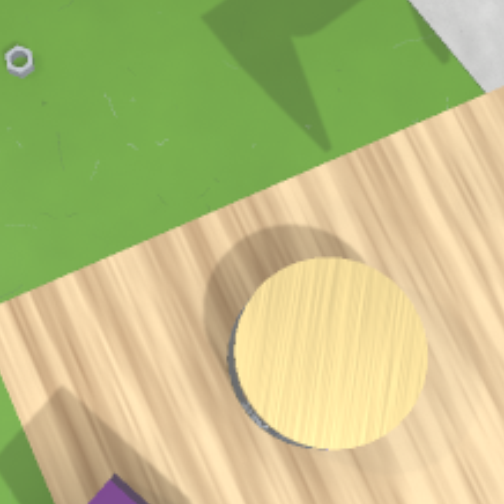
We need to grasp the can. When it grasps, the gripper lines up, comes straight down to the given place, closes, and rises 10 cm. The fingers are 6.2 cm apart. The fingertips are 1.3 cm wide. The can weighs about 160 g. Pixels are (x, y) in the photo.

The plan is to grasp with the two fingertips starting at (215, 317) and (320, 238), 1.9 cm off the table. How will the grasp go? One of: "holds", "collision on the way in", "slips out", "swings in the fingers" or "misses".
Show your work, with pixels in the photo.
Way in: clear.
The fingers overlap it by 1.6 cm from their tips.
They meet a corner or a slope.
That's too steep for friction to hold.
Answer: slips out
